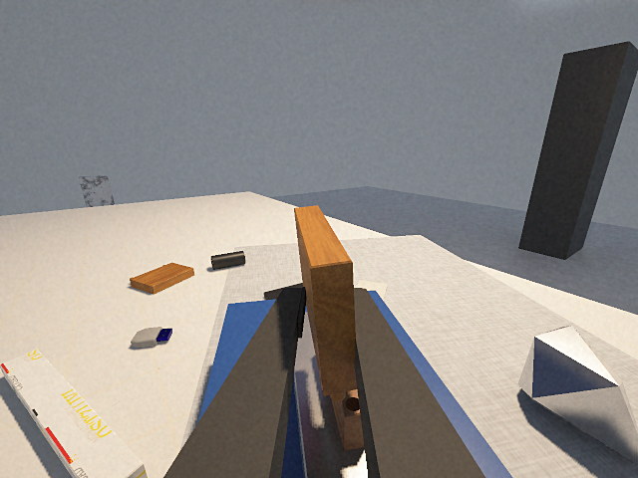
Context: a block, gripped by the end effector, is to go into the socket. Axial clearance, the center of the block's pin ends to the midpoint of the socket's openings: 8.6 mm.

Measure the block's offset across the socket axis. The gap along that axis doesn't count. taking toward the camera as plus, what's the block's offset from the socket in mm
+4.0 mm
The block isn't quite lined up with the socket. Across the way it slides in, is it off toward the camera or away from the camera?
toward
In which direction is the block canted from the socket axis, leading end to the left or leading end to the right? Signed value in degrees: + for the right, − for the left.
+4
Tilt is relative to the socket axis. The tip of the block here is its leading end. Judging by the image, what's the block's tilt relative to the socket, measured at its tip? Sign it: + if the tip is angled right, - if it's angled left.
4°
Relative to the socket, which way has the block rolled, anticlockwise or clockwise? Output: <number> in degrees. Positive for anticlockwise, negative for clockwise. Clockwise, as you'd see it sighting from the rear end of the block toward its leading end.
-1
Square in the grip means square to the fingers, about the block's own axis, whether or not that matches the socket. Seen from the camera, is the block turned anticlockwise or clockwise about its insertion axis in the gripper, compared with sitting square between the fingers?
Anticlockwise
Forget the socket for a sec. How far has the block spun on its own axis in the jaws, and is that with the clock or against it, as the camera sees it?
10 degrees against the clock
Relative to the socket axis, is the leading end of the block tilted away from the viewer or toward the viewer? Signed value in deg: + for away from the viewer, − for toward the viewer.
+3
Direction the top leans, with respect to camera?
Toward the camera.
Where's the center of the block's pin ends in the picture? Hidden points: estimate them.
(326, 349)
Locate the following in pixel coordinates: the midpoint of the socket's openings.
(339, 360)
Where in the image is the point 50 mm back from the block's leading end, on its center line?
(315, 231)
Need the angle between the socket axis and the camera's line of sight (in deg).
49°
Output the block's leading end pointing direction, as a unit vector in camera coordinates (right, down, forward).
[0.07, 0.93, 0.37]
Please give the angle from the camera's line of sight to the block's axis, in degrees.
48°
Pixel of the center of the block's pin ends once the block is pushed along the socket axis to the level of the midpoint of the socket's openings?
(326, 366)
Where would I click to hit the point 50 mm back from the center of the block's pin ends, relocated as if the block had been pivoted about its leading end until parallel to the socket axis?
(326, 228)
